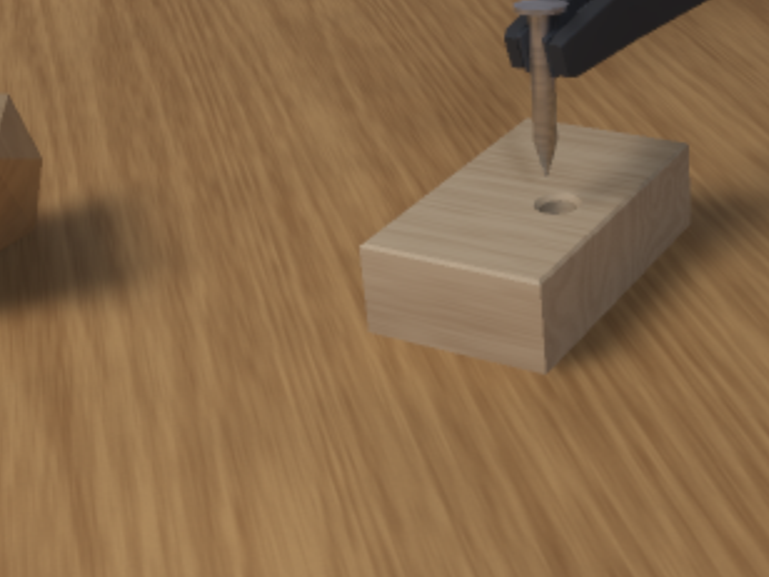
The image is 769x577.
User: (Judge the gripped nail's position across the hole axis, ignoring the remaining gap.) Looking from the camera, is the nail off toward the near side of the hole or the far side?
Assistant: Near side
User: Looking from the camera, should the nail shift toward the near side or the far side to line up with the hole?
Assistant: Far side
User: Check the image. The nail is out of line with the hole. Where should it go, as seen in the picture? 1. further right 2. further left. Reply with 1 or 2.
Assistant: 1
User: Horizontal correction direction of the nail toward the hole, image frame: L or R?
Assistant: R
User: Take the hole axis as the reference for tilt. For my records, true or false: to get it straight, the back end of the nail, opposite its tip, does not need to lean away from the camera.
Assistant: True
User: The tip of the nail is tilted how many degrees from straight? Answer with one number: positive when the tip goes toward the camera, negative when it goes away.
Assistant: +7°
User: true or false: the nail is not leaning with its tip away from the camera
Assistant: true
